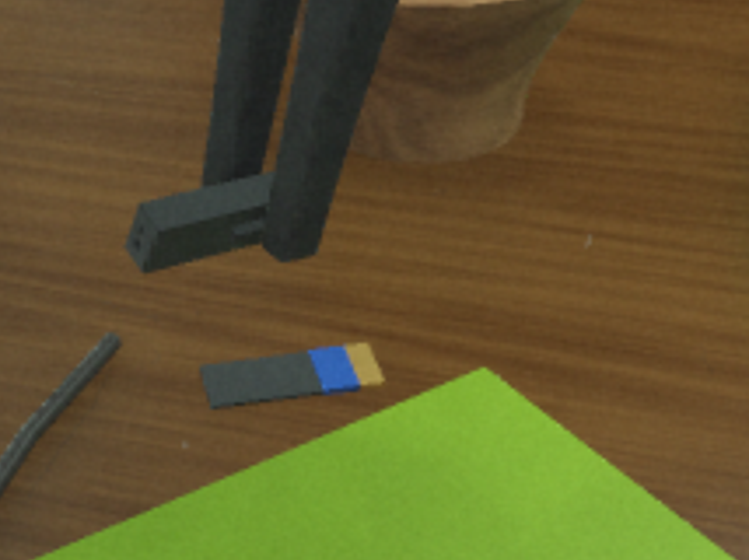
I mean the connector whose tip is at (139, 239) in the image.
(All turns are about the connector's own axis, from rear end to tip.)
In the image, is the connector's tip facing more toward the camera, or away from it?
Toward
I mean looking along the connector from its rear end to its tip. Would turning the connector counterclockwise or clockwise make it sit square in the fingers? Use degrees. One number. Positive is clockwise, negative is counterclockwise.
+15
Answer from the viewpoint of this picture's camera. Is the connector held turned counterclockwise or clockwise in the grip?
Clockwise
